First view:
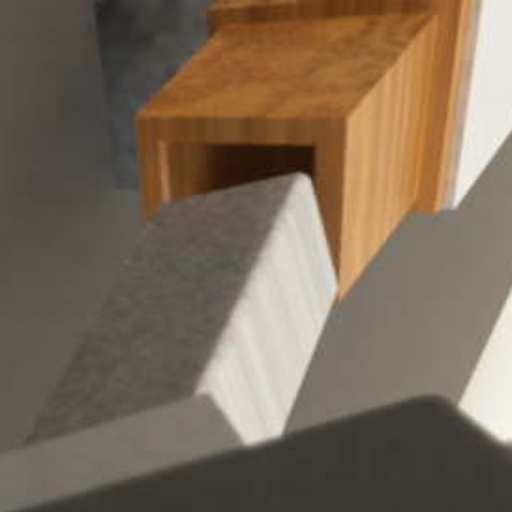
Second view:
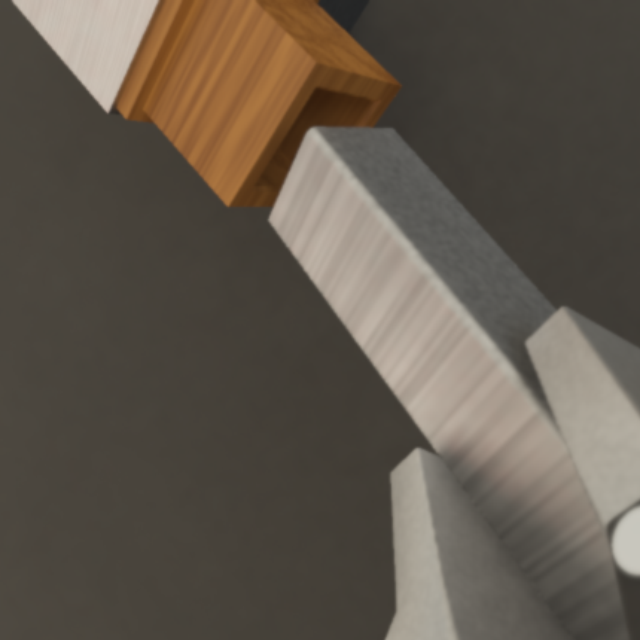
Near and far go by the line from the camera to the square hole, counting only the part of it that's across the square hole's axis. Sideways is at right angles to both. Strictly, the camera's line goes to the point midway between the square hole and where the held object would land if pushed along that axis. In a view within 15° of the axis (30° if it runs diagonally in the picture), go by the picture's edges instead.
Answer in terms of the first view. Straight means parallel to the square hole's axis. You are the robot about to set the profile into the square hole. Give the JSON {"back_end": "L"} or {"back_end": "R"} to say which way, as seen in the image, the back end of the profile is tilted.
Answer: {"back_end": "R"}

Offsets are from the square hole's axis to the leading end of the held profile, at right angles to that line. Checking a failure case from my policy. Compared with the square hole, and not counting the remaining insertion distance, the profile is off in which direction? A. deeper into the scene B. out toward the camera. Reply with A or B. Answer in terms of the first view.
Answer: B

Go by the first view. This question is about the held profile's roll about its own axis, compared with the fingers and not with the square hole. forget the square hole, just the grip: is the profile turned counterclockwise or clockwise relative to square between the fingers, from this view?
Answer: counterclockwise

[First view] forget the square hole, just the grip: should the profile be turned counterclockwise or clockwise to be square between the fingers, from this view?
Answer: clockwise

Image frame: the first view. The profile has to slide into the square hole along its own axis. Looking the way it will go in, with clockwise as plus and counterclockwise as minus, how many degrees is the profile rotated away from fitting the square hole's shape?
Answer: -12°

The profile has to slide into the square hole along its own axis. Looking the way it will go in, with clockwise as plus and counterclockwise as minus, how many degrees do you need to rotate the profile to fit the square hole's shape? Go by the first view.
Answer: +12°

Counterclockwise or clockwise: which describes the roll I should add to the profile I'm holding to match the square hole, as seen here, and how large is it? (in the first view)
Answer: Clockwise, 12°.

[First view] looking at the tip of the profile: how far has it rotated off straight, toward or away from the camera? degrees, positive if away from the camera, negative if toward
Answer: +6°

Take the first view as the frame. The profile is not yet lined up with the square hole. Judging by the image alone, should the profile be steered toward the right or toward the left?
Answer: Toward the left

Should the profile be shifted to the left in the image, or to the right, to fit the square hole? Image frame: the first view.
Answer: It should be shifted to the left.

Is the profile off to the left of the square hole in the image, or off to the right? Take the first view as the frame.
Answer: It's off to the right.
